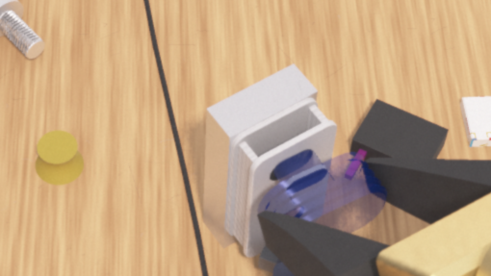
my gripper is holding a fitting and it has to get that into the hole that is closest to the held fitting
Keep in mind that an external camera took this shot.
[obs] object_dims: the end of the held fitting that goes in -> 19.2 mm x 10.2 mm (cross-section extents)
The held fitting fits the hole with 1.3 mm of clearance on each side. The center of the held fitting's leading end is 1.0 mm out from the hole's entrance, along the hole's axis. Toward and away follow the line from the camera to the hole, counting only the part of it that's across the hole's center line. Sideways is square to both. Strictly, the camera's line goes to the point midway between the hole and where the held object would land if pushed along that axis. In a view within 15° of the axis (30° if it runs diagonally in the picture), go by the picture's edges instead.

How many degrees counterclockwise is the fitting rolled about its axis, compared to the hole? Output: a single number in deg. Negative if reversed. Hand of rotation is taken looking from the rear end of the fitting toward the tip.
2
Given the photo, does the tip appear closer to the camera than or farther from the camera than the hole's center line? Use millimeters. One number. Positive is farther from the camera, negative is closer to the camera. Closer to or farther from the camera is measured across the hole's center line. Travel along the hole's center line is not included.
-3
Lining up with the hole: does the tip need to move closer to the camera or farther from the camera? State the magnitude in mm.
farther, 3 mm
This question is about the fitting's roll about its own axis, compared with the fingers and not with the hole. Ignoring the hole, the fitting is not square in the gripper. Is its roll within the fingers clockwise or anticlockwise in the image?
Anticlockwise
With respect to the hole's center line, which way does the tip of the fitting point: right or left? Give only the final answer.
right
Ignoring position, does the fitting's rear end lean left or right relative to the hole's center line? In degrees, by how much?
left, 5°
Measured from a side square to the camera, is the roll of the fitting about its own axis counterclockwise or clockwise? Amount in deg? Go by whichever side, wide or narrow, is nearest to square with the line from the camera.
clockwise, 20°
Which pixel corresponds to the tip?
(293, 161)
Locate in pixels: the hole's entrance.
(291, 164)
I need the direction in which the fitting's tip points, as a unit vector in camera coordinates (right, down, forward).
[-0.42, -0.72, 0.54]
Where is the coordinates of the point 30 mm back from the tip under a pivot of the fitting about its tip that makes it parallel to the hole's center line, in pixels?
(337, 214)
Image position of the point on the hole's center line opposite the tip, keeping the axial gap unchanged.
(292, 166)
